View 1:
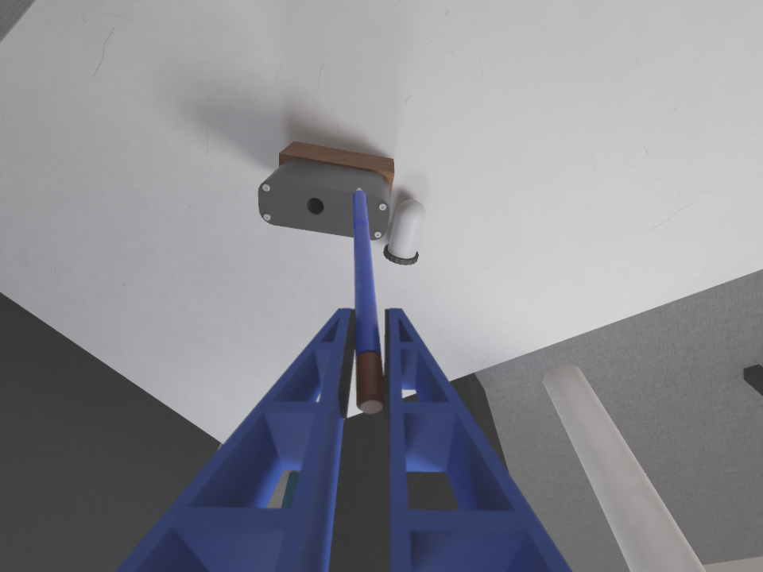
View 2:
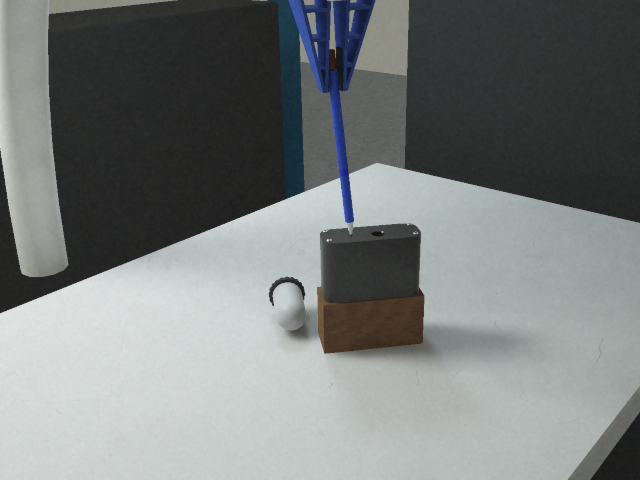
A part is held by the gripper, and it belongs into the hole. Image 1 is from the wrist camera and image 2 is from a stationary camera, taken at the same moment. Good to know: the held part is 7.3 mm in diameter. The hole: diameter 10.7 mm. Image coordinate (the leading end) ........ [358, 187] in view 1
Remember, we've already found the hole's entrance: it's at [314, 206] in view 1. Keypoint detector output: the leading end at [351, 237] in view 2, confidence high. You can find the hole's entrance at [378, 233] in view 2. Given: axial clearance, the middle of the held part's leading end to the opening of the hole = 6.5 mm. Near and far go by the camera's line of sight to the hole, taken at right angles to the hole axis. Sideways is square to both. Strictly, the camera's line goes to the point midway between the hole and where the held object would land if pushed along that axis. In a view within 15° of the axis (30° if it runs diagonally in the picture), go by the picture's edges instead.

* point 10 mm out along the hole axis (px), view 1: [311, 212]
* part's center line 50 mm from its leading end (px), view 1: [360, 223]
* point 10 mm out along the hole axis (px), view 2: [378, 222]
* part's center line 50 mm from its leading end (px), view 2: [344, 179]
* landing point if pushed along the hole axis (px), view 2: [351, 245]
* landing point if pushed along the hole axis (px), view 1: [359, 184]

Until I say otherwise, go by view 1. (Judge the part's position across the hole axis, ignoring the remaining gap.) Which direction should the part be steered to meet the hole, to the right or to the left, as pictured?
It should be steered to the left.

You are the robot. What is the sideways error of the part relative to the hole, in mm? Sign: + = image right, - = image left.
+20.5 mm

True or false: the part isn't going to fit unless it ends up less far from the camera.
False

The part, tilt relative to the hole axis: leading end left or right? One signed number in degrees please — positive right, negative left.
-6

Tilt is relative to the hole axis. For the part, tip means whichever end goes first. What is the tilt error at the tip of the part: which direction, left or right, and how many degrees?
Left, 6°
